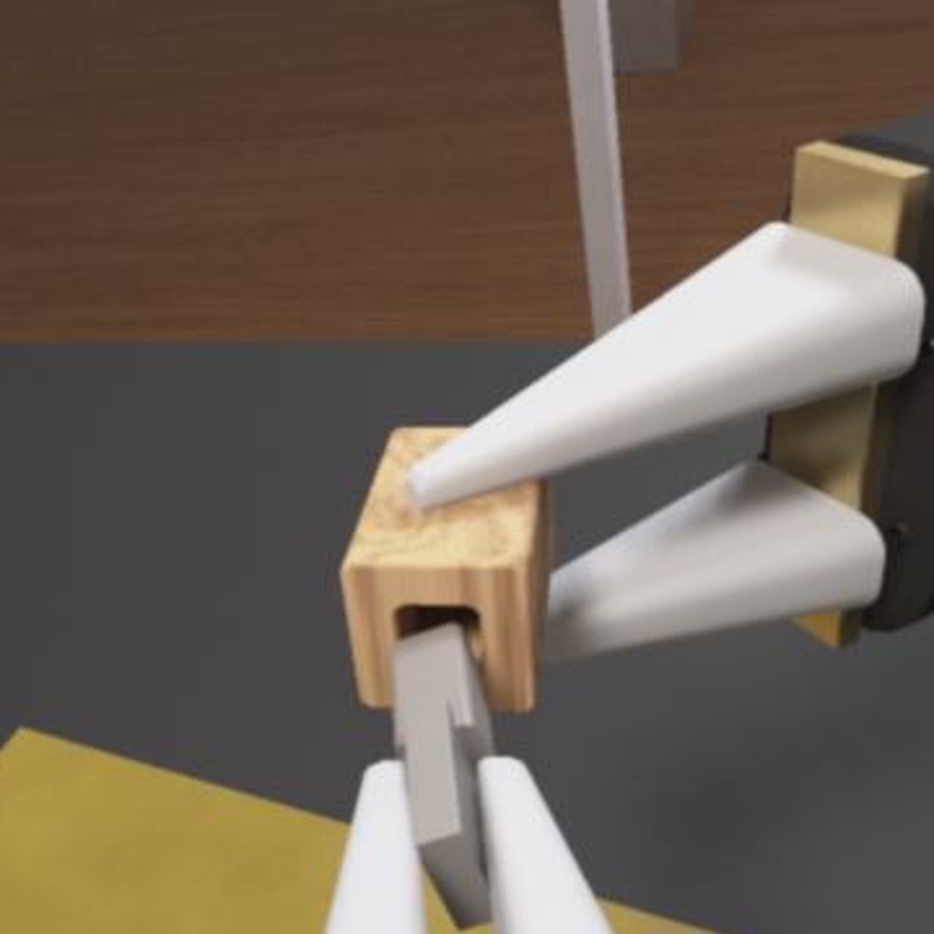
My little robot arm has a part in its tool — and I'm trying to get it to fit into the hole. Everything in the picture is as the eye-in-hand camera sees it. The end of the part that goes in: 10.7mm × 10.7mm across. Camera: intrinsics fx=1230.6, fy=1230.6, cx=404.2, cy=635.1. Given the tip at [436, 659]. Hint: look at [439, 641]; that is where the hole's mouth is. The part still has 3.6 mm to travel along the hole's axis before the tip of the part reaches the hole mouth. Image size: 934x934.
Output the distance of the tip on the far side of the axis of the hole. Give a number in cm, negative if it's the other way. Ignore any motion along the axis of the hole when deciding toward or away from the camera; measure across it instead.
0.05
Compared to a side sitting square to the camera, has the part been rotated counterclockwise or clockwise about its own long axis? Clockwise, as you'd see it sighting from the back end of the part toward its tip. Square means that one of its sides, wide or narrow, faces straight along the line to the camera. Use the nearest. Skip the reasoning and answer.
Counterclockwise
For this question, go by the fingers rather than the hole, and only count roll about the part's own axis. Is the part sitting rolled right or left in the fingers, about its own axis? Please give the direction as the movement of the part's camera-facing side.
Left
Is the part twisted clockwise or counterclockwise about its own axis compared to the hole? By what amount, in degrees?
15 degrees counterclockwise
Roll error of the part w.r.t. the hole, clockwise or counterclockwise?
Counterclockwise
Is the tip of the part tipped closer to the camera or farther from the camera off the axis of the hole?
Farther
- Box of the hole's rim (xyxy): [394, 606, 483, 675]
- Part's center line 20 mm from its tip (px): [446, 757]
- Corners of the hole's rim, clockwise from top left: [394, 606], [478, 608], [483, 675], [402, 672]
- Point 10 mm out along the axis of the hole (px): [428, 686]
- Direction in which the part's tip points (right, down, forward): [-0.04, -0.60, 0.80]
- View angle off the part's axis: 38 degrees
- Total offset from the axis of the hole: 0.05 cm
